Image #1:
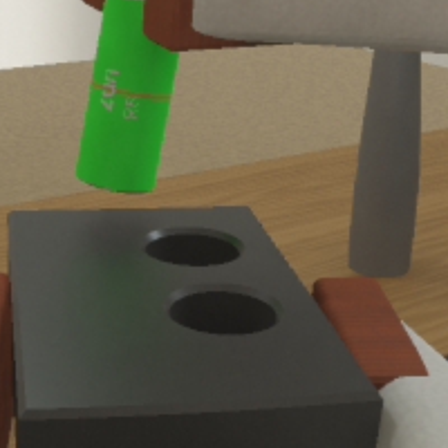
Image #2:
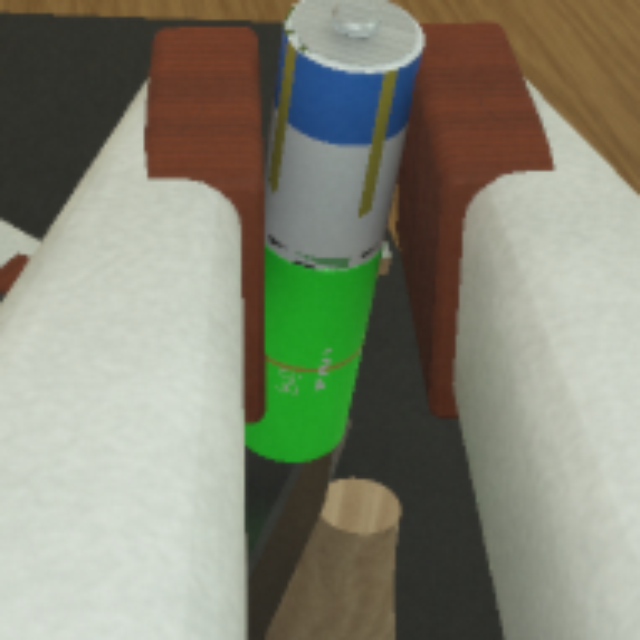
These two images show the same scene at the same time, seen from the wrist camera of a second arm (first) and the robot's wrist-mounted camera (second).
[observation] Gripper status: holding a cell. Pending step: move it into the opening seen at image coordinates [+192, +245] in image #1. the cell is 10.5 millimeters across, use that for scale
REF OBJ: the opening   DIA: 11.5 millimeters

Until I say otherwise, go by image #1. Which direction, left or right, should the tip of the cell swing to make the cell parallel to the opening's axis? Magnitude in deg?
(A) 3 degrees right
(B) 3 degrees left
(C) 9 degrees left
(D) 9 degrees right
D
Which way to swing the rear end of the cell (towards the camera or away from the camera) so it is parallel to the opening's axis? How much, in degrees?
Towards, 6 degrees
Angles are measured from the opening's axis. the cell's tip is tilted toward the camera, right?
yes
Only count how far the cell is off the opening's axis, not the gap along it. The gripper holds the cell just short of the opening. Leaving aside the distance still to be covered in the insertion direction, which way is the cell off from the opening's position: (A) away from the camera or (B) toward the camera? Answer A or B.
A
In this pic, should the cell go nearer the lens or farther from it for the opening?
Nearer
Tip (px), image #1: (113, 183)
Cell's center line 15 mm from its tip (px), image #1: (134, 70)
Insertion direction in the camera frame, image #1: [-0.02, 0.95, 0.31]
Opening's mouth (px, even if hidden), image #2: (125, 471)
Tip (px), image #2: (287, 421)
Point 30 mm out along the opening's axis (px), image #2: (139, 189)
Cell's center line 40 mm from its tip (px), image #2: (347, 70)
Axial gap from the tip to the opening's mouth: 4.0 mm
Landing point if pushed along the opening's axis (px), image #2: (283, 454)
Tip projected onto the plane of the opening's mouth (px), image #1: (113, 212)
